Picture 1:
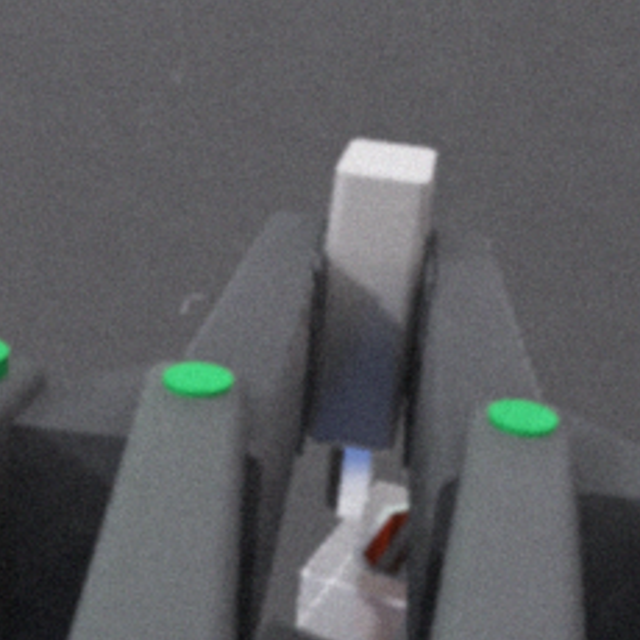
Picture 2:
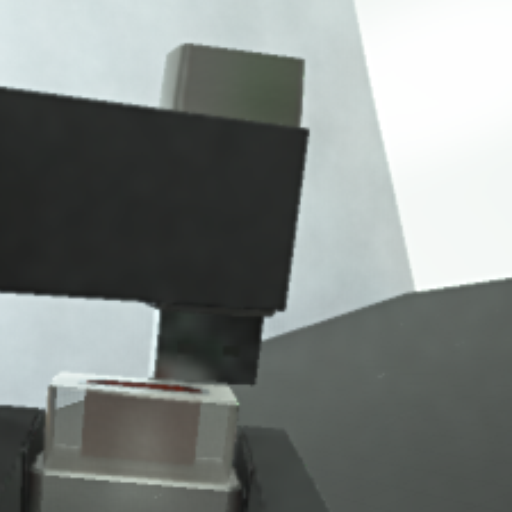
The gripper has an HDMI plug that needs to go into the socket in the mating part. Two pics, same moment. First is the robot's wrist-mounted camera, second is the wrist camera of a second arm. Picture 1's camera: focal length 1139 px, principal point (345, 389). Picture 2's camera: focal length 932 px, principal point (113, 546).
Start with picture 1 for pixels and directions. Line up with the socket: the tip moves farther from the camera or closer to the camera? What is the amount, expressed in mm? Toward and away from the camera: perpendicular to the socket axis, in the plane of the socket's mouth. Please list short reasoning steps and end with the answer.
Picture 1: tip at (349, 487), socket at (397, 538)
Picture 2: tip at (200, 380), socket at (144, 385)
Let g be the gap along the axis, d the offset away from picture 1's camera, and s the offset to the right in picture 1
s ≈ -6.1 mm
In picture 1 it looks 5.0 mm out along the axis: 0.85 g + 0.52 d + 0.01 s = 5.0
In picture 2 it looks 7.3 mm across the axis (right is positive): 0.96 d + 0.28 s = 7.3
Solving: g = 0.2 mm, d = 9.4 mm
Answer: 9.4 mm closer
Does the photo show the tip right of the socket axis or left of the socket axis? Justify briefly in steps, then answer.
Tip at (349, 487), socket at (397, 538)
Gap along the axis ≈ 0.1 mm
Pushed straight in, it lands at (349, 488)
Its miss has a component of 54.3 px left
Scale that way ≈ 8.87 px/mm
Offset = 54.3 / 8.87 = 6.1 mm
Answer: Left
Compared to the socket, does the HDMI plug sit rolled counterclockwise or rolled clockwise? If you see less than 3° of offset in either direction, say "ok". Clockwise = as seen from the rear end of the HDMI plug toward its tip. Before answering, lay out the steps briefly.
Across its tip, its midline runs from (330, 484) to (368, 490)
Matched to the socket, that would run from (331, 482) to (367, 492)
So it's rolled about 14° counterclockwise
Answer: Counterclockwise
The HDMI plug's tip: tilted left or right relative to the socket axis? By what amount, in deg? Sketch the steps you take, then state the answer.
Tip at (349, 487)
30 mm back along its center line: (378, 241)
If it were straight, that would be at (378, 241)
The difference has a component of 0.0 px left
At about 9.44 px/mm, that's 0.0 / 9.44 = 0.0 mm
Its rear end leans asin(0.0 / 30) = 0° that way
Answer: 0°
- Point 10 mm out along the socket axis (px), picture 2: (151, 303)
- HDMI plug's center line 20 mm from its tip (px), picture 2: (217, 221)
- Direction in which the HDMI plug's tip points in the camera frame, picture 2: [-0.08, 0.95, 0.31]
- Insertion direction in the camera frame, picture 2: [-0.08, 0.95, 0.31]
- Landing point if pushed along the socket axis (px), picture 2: (199, 381)
